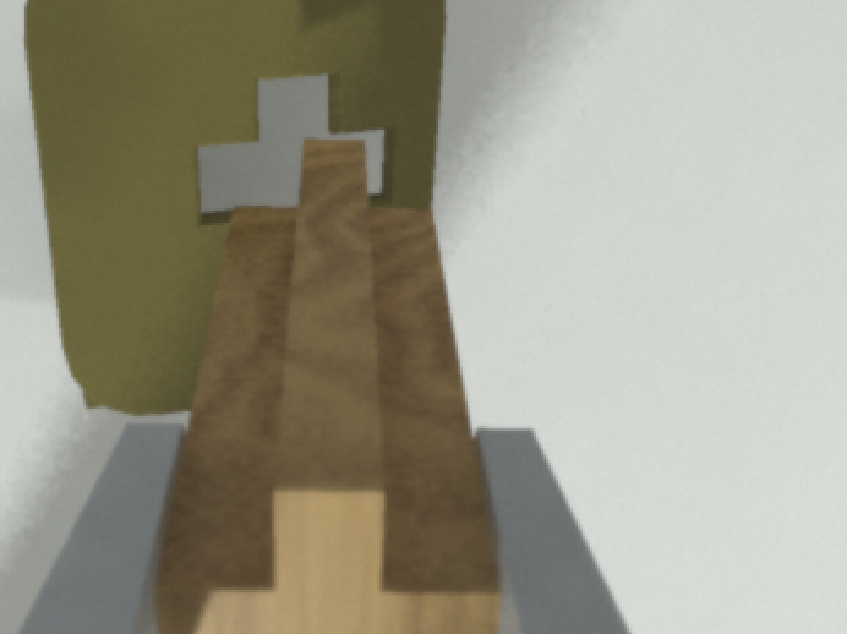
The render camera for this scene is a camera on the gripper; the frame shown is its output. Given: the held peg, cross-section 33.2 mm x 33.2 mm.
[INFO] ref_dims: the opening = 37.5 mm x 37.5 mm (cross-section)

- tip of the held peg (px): x=332, y=235
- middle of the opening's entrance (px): x=297, y=175
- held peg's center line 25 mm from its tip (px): x=331, y=298
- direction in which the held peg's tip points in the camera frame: [-0.01, -0.52, 0.85]
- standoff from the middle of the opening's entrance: 32 mm
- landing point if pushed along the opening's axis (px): x=281, y=164
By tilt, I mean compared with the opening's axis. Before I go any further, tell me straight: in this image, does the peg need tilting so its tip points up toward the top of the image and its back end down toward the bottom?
Yes
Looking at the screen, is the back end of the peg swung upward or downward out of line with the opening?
upward
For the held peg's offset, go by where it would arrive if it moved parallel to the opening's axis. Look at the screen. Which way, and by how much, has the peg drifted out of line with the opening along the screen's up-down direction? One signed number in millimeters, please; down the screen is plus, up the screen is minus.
-3 mm
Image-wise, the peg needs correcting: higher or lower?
Lower
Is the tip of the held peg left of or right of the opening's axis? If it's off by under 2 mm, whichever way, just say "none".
left
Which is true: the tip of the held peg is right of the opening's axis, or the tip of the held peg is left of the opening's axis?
left
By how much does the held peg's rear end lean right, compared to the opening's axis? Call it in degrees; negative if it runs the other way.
-18
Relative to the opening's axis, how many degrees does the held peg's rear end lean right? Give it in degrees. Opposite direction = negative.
-18
